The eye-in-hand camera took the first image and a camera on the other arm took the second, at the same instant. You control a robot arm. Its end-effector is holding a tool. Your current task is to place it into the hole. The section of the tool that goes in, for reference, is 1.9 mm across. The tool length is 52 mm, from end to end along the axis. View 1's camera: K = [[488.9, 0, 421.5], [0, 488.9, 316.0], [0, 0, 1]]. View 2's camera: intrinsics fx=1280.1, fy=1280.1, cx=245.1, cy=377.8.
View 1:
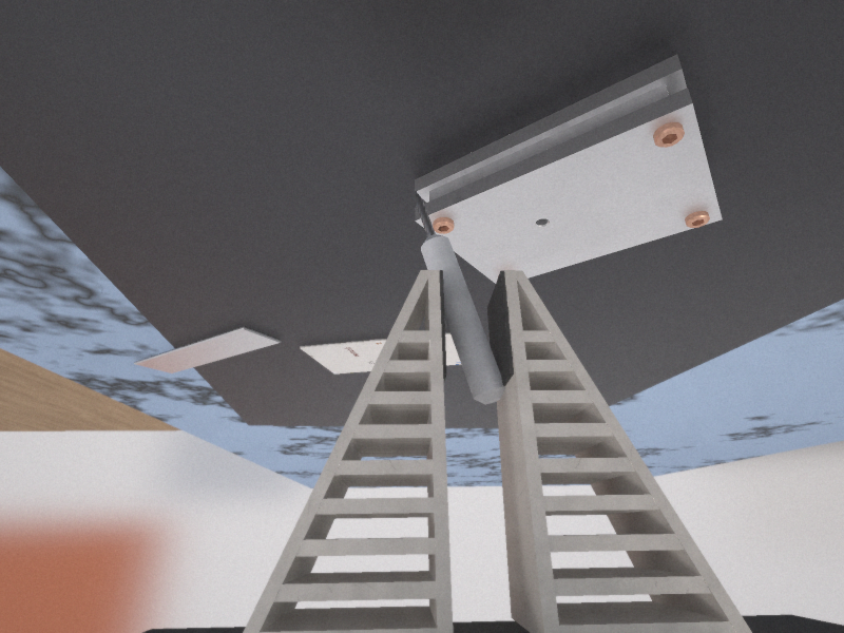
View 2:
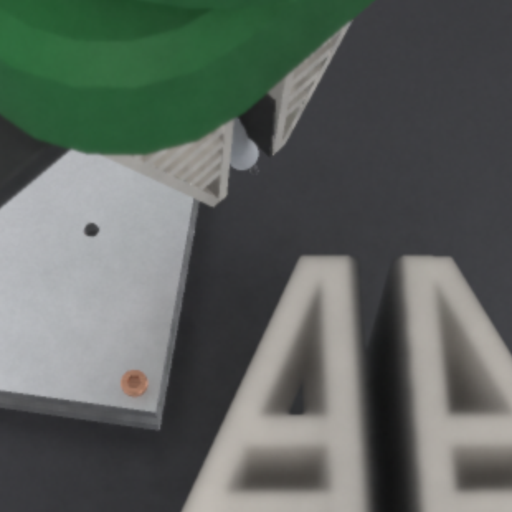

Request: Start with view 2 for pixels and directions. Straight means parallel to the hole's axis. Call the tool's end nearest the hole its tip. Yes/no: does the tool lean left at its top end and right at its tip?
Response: yes

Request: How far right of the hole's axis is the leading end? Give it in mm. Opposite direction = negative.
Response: 38

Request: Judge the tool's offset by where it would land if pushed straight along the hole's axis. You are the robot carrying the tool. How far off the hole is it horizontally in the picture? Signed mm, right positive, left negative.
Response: +38 mm

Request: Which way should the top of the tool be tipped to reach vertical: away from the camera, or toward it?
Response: away

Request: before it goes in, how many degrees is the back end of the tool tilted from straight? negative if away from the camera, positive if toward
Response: +10°

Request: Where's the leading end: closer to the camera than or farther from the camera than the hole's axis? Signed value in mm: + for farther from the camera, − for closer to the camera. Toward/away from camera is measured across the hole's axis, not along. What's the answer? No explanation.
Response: 8

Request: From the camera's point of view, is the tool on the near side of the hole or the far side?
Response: The far side.
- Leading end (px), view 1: (415, 191)
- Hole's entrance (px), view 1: (542, 222)
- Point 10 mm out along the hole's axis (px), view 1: (546, 254)
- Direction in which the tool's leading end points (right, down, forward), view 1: [-0.30, -0.89, 0.35]
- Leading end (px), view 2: (257, 174)
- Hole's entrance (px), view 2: (91, 229)
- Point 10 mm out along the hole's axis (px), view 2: (86, 209)
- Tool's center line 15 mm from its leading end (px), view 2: (243, 154)
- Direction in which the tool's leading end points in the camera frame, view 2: [0.21, 0.13, 0.97]
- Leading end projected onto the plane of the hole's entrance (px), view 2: (257, 181)
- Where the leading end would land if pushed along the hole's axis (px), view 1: (415, 180)

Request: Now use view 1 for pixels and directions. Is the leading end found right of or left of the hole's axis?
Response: Left

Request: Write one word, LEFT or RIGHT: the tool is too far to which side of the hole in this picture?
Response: LEFT
